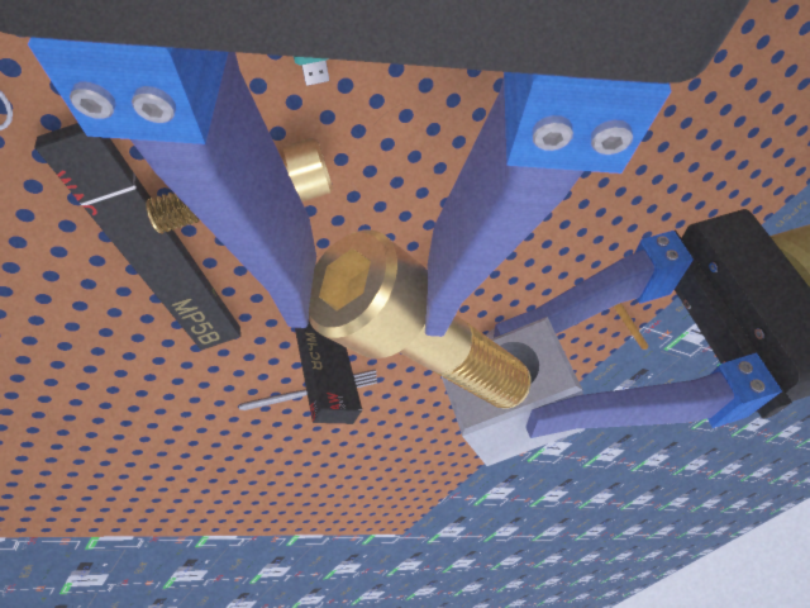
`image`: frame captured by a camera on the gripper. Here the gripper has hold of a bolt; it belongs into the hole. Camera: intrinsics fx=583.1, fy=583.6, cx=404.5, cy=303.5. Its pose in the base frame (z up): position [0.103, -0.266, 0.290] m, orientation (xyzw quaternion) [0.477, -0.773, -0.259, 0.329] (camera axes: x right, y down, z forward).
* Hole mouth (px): (513, 365)
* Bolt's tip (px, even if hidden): (508, 384)
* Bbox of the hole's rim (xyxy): [487, 341, 539, 390]
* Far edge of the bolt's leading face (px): (501, 363)
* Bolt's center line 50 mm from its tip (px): (439, 339)
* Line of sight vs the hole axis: 20.5°
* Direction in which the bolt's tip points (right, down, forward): [0.57, 0.38, 0.73]
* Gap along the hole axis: 13.6 mm
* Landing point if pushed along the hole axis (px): (512, 394)

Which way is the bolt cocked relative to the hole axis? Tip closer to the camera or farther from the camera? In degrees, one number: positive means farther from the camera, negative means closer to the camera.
-6.0

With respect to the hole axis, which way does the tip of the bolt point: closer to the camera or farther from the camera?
Closer

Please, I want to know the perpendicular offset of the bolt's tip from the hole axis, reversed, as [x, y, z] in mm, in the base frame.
[2.0, -5.2, -10.8]

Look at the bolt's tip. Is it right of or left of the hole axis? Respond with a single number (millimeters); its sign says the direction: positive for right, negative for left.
-4.2

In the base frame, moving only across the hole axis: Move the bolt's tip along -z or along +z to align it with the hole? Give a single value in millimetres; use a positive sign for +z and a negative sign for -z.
-10.8

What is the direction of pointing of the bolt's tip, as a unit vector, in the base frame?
[-0.95, -0.30, -0.05]

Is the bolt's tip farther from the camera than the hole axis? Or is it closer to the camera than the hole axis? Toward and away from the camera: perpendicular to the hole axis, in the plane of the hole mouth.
Closer

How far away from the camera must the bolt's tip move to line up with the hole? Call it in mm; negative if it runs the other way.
11.4

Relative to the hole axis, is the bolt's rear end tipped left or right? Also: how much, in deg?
Left, 17.8°

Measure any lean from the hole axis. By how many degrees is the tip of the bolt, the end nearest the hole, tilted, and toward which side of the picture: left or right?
17.8° to the right
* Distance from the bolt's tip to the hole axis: 12.2 mm
